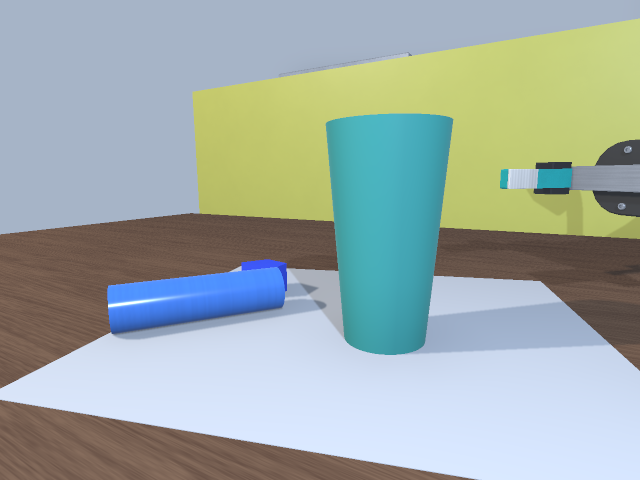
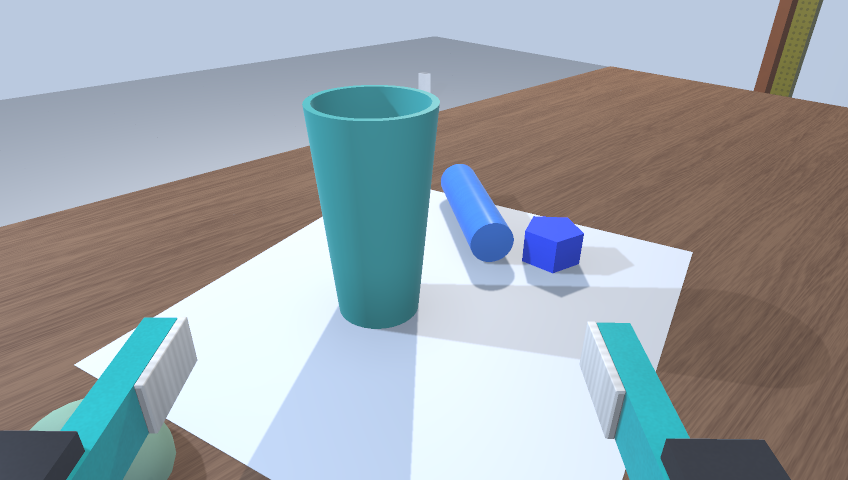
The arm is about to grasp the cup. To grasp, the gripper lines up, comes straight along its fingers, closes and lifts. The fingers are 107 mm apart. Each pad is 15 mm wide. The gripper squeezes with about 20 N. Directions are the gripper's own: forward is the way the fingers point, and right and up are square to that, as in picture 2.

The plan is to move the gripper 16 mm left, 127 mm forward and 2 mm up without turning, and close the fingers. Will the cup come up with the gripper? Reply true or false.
true

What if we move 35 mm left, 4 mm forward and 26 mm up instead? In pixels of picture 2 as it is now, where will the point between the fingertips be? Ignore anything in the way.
(251, 248)

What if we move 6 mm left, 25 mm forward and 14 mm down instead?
(374, 325)

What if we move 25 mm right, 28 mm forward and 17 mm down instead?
(467, 328)

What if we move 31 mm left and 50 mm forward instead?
(309, 249)

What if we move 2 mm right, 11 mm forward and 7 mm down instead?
(395, 337)
